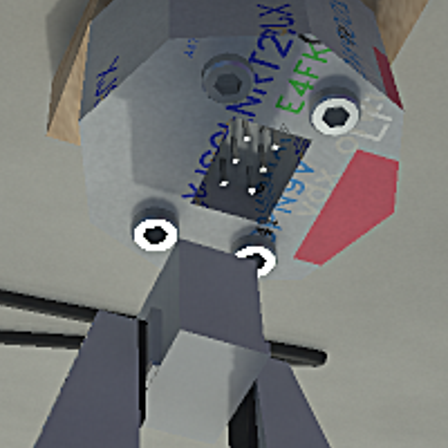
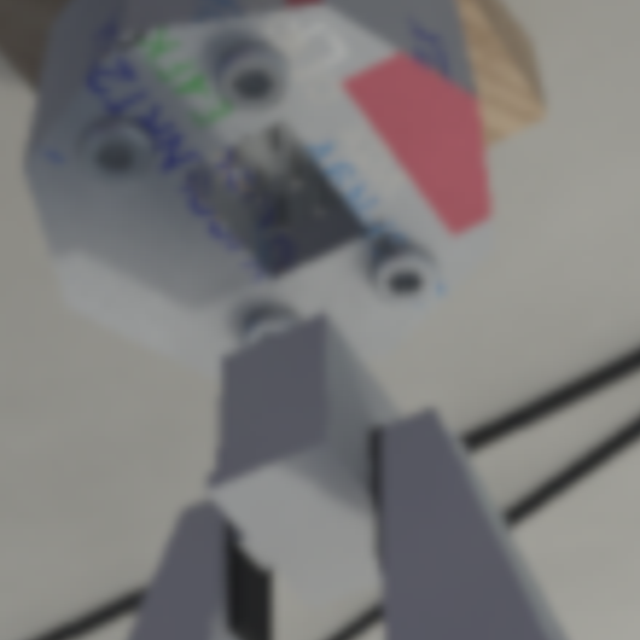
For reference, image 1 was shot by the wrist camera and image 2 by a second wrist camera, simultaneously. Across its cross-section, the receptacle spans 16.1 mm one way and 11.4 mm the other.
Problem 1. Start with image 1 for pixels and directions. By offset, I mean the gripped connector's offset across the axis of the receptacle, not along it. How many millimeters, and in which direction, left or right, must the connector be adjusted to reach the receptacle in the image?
8.4 mm, right
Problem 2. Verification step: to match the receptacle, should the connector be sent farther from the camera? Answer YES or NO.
NO
